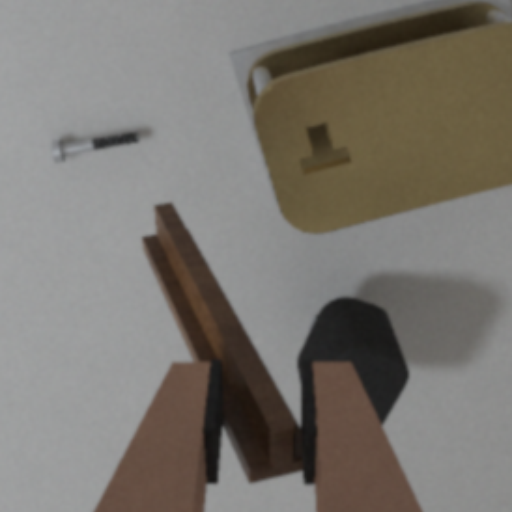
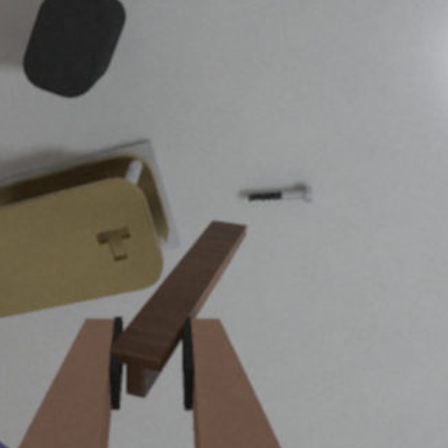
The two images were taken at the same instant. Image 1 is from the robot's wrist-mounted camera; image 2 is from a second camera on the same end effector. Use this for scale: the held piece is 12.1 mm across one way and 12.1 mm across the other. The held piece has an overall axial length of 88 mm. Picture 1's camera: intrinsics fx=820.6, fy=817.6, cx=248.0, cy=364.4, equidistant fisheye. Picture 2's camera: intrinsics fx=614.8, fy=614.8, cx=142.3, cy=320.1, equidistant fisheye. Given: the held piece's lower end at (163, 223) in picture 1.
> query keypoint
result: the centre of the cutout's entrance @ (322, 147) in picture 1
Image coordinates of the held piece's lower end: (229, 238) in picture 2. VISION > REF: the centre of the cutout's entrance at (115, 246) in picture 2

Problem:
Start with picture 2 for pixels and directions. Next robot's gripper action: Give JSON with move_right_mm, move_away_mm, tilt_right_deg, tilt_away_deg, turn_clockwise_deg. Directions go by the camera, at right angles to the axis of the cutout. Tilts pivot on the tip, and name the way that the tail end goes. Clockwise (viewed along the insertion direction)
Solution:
{"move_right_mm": -40.3, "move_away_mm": 18.5, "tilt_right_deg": 15, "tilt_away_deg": 1, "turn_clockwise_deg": -15}
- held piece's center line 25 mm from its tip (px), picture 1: (188, 271)
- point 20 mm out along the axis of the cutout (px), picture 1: (333, 174)
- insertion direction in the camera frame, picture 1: [-0.05, -0.57, 0.82]
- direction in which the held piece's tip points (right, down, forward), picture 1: [-0.31, -0.58, 0.75]
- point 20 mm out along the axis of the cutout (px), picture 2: (107, 270)
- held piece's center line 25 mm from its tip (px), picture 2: (209, 266)
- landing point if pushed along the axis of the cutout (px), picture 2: (228, 218)
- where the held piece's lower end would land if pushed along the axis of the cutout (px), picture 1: (166, 197)
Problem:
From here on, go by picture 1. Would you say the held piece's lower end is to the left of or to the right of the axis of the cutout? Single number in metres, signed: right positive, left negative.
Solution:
-0.044
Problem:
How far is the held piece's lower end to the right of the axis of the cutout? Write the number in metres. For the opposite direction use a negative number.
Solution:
-0.044
